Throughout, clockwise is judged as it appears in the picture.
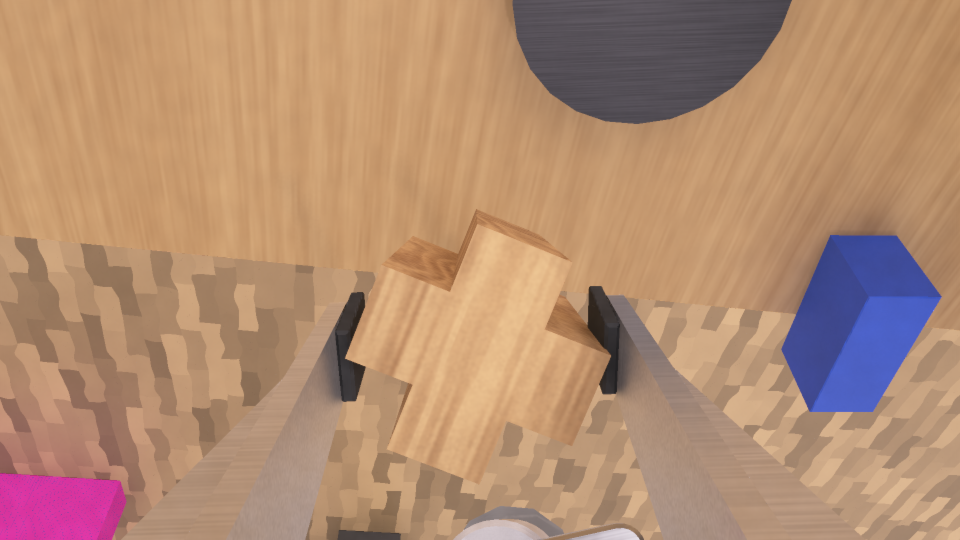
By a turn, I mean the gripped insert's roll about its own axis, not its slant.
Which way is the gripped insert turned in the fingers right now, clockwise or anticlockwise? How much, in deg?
Clockwise, 23 deg

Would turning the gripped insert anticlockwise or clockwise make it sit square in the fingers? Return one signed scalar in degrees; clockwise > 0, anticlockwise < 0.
-23
